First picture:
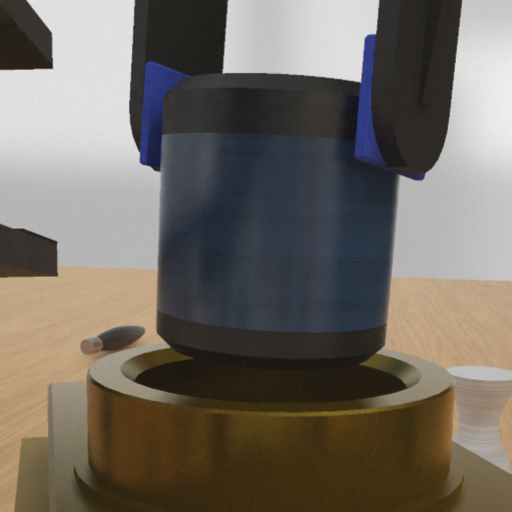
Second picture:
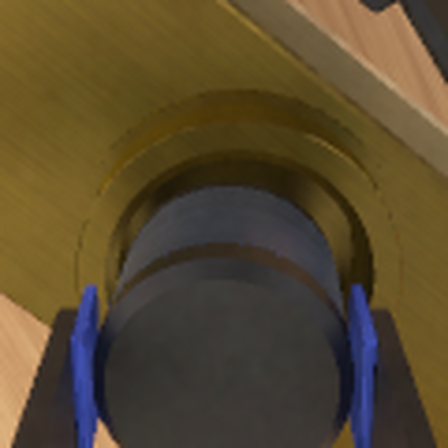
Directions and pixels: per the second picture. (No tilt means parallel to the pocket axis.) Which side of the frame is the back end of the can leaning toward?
Left
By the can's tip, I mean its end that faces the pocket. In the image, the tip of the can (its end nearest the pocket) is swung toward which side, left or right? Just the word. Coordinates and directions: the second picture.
right
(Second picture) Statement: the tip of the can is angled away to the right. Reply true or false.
true
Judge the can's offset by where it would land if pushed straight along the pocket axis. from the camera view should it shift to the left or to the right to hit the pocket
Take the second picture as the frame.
to the right
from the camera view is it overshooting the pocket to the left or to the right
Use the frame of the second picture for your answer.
to the left
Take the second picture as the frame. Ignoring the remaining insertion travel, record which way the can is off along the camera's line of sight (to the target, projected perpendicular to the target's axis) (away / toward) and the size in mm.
Toward, 2 mm
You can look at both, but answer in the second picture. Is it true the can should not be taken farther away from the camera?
No
